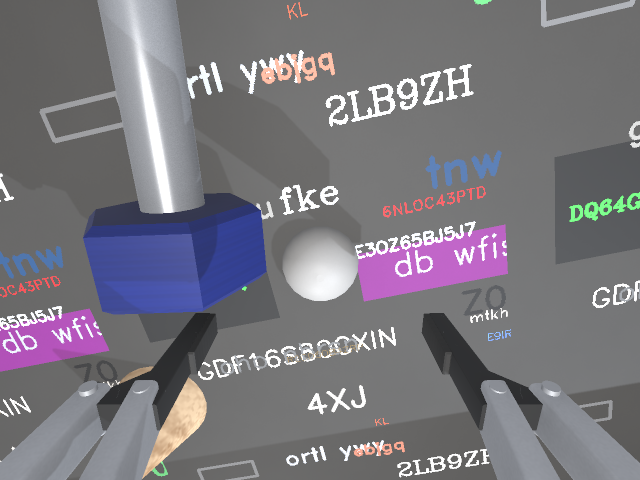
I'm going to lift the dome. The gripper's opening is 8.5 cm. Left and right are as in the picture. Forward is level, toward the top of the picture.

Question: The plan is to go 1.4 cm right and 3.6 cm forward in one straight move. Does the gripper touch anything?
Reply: Yes.
